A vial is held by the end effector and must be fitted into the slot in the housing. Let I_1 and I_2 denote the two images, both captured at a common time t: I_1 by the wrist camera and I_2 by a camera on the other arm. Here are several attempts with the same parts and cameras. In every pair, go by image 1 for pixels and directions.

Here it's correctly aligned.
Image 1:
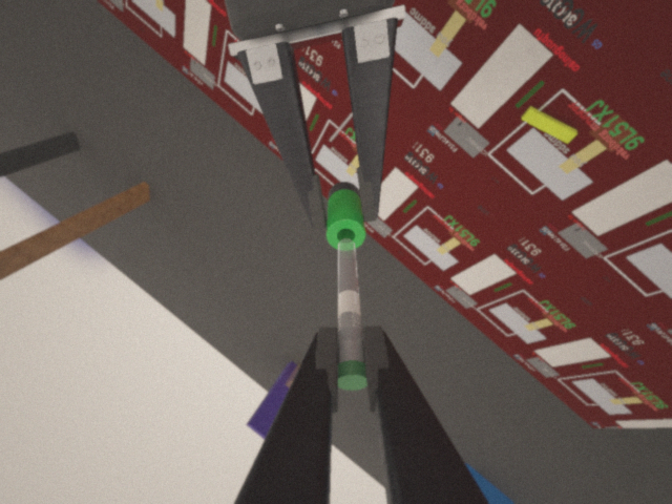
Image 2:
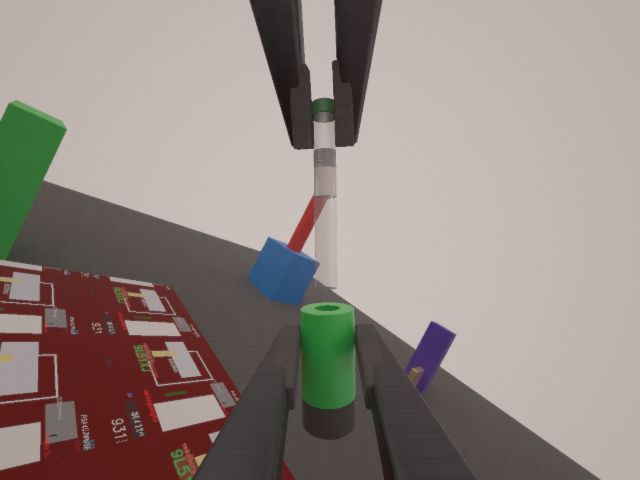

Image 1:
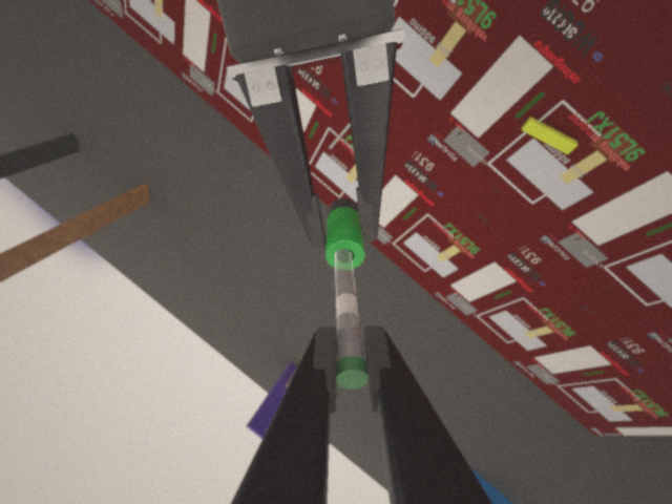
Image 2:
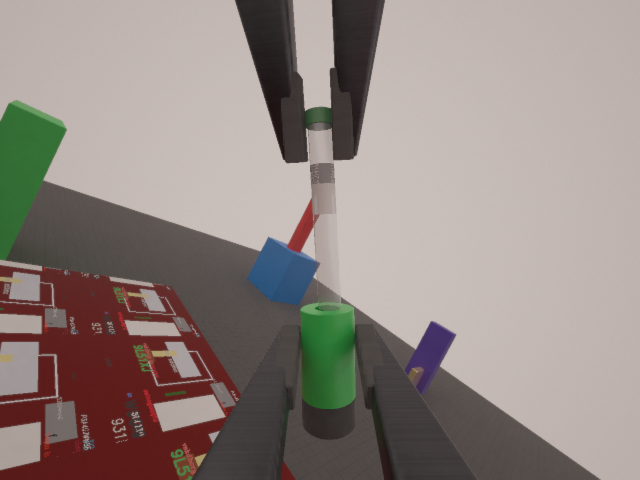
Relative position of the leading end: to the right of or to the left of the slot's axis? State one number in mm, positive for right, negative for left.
-1.5
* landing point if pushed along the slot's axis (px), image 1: [342, 253]

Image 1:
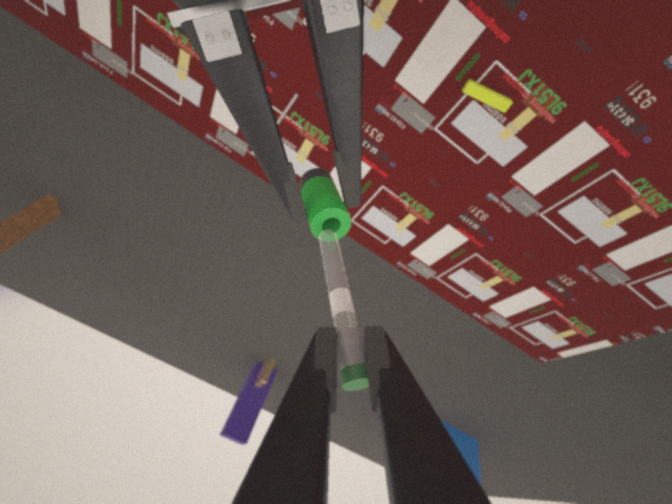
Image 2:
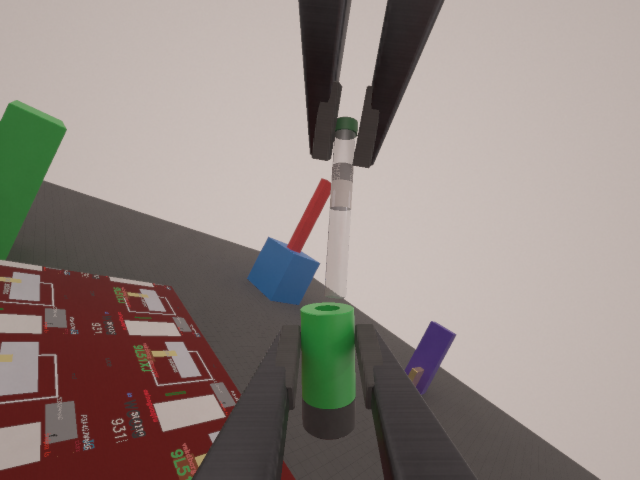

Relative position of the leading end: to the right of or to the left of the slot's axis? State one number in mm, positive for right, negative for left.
-4.2
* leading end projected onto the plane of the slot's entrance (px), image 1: [326, 231]

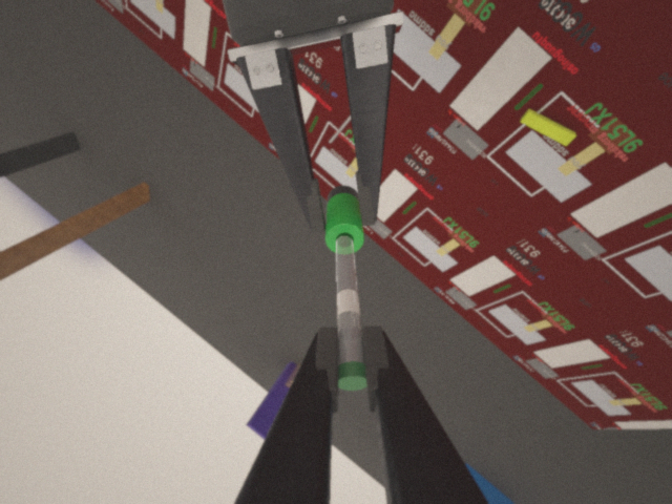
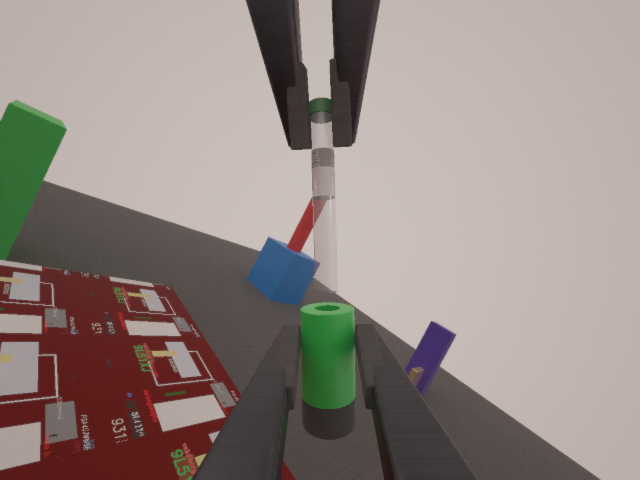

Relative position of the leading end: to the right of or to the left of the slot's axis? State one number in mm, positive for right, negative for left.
-0.4
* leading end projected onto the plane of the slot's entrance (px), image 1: [344, 234]
